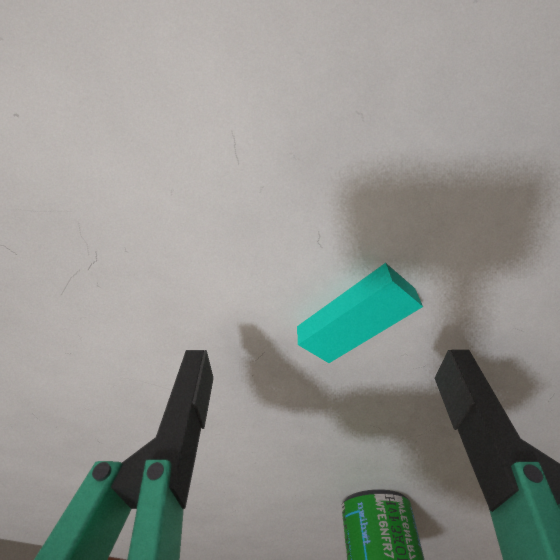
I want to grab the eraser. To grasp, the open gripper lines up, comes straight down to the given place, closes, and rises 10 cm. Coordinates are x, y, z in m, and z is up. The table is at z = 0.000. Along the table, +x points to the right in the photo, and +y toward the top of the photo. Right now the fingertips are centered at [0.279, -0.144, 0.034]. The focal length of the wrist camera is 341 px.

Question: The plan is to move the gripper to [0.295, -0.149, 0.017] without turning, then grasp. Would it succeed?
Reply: No.

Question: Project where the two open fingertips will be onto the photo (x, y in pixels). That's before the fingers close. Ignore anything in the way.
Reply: [254, 338] and [460, 337]

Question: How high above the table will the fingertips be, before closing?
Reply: 0.017 m
